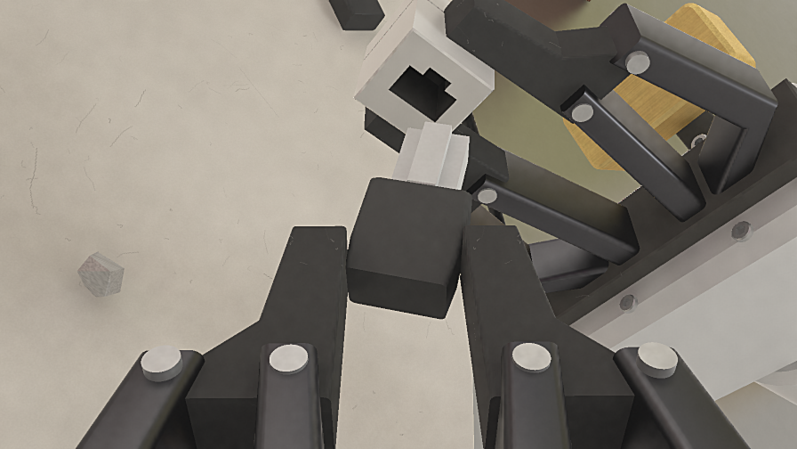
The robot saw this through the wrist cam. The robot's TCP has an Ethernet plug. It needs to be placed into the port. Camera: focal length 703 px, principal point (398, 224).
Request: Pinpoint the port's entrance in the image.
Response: (422, 94)

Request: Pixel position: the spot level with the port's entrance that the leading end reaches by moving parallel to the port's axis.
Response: (442, 102)

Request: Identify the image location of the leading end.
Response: (438, 143)

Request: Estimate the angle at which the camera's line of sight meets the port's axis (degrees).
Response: 31 degrees

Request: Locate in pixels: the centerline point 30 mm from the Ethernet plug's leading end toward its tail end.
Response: (401, 272)

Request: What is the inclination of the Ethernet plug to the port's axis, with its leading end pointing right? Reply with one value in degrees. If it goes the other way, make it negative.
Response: 8

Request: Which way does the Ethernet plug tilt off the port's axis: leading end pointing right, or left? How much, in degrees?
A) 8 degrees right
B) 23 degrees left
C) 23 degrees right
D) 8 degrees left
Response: A

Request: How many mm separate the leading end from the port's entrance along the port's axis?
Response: 14.8 mm

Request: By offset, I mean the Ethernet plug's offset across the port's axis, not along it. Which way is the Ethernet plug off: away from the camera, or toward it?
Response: away

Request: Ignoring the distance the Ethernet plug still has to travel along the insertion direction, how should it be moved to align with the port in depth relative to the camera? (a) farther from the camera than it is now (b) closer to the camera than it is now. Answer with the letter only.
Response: b

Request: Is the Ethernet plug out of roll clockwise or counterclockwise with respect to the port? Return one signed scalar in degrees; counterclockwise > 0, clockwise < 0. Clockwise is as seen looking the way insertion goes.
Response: 37

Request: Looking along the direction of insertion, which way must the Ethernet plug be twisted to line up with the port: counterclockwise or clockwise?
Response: clockwise

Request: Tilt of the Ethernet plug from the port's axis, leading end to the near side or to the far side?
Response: near side

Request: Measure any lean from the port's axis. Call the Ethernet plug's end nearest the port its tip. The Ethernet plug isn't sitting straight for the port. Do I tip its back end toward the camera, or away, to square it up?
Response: Toward
